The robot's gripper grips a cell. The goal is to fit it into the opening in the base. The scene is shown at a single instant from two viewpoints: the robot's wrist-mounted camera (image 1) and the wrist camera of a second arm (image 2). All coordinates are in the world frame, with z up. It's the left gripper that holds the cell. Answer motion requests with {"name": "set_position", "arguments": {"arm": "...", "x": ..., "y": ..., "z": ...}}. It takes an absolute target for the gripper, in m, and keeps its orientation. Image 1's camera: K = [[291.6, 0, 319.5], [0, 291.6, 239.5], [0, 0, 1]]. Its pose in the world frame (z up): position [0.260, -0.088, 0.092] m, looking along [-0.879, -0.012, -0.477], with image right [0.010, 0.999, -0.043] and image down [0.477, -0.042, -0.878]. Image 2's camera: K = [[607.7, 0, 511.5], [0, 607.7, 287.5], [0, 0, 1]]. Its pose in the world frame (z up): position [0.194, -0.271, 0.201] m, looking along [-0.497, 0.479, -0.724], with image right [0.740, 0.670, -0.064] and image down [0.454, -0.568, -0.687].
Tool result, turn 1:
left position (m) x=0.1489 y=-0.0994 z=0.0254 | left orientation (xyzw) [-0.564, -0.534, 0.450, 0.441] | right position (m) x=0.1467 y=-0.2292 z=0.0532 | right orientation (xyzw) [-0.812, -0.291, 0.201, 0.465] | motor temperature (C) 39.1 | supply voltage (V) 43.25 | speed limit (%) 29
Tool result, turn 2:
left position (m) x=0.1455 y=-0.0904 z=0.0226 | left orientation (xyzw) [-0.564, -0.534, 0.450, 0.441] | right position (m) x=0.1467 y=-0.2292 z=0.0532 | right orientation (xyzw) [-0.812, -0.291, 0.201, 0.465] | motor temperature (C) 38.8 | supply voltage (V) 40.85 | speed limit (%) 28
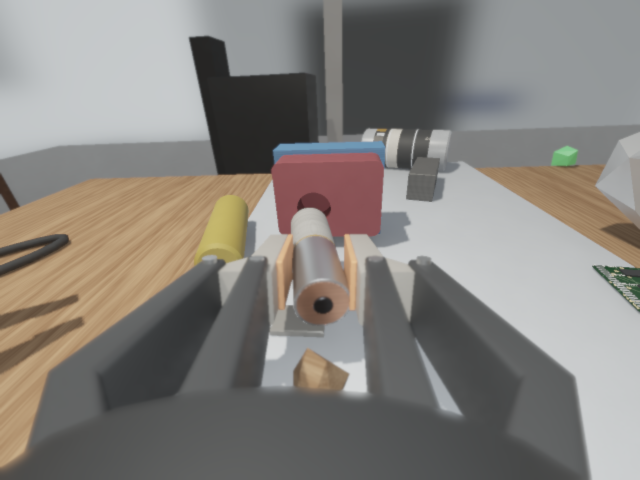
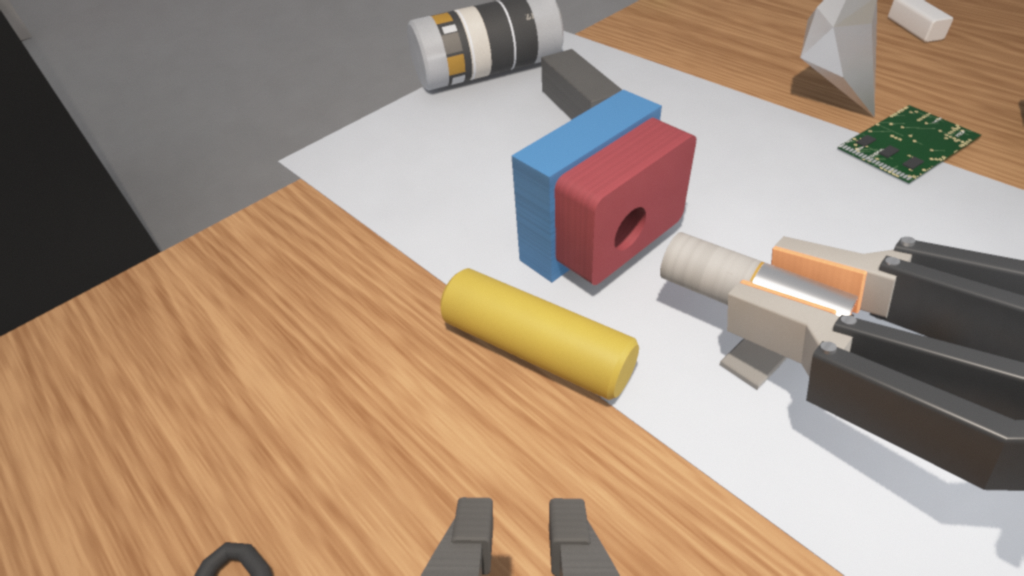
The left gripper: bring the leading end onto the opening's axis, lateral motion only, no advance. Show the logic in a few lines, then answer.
Now at x=0.1455 y=-0.0904 z=0.0226
Move by x=0.0000 y=0.0005 z=0.0007
x: 0.1455 + 0.0000 = 0.1455
y: -0.0904 + 0.0005 = -0.0899
z: 0.0226 + 0.0007 = 0.0233
Answer: {"name": "set_position", "arguments": {"arm": "left", "x": 0.1455, "y": -0.0899, "z": 0.0233}}
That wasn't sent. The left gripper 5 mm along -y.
{"name": "set_position", "arguments": {"arm": "left", "x": 0.1455, "y": -0.0954, "z": 0.0226}}
